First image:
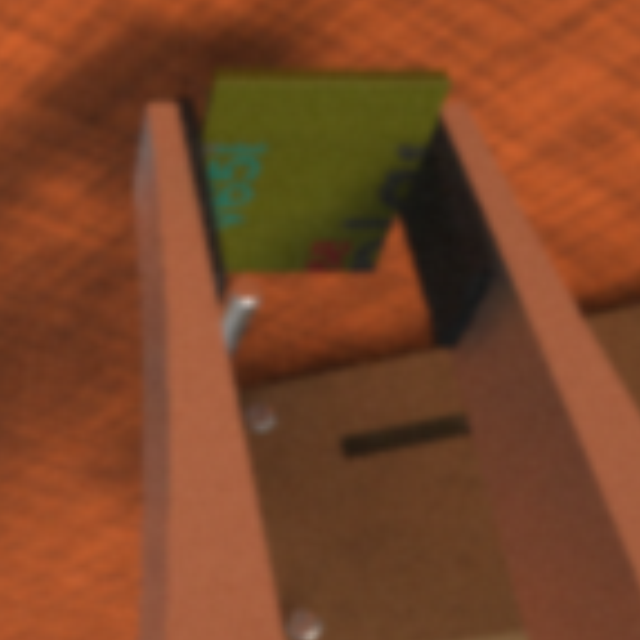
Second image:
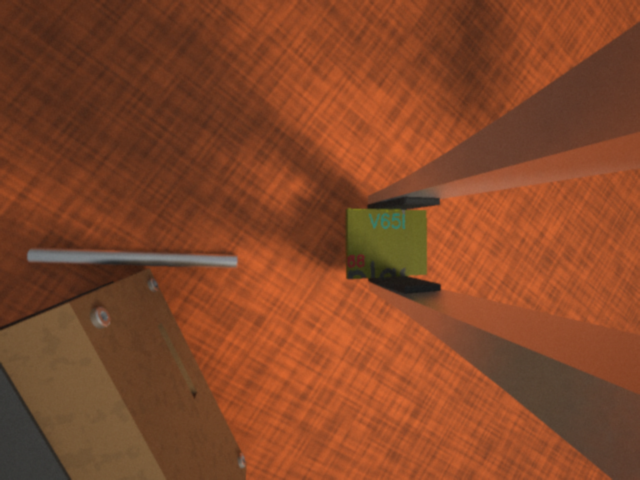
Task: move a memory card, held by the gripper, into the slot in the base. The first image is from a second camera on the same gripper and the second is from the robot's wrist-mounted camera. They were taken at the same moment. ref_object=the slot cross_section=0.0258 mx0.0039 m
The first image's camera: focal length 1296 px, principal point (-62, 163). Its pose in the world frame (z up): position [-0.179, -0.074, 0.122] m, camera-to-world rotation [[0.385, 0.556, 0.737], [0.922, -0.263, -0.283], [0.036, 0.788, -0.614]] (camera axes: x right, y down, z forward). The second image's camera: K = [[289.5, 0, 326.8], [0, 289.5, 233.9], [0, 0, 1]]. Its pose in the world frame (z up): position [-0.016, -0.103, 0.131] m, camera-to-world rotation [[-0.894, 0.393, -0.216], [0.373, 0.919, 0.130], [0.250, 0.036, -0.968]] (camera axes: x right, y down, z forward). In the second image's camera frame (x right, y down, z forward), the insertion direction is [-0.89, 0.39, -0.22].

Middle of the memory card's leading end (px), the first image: (271, 266)
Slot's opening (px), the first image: (425, 431)
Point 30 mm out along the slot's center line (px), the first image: (401, 344)
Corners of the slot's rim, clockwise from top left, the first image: (338, 437), (507, 402), (515, 426), (344, 459)
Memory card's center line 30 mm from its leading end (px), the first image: (327, 89)
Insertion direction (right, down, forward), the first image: [0.38, 0.56, 0.74]
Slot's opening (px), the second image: (178, 360)
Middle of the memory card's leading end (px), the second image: (346, 244)
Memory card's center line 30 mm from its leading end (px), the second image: (421, 242)
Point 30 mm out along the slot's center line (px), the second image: (268, 316)
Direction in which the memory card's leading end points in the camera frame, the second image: [-0.95, 0.01, -0.31]
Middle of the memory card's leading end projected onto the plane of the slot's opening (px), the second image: (156, 330)
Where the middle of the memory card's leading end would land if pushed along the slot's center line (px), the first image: (351, 468)
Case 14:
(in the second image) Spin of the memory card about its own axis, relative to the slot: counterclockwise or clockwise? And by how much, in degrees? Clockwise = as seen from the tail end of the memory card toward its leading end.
Clockwise, 1 deg
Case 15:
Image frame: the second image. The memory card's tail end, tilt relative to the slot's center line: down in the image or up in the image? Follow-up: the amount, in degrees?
Down, 21 deg
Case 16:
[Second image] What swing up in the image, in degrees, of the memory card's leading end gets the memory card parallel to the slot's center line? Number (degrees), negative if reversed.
-21
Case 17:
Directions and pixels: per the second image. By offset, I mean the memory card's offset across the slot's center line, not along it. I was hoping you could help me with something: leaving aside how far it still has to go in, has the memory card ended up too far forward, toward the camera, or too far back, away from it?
forward
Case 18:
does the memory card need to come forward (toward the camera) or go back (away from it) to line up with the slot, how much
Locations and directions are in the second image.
back, 6 mm
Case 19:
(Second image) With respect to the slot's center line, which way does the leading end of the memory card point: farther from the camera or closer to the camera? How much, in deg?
Closer, 10 deg
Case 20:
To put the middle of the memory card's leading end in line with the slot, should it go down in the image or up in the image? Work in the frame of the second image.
Down
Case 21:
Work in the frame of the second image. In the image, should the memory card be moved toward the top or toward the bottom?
Bottom
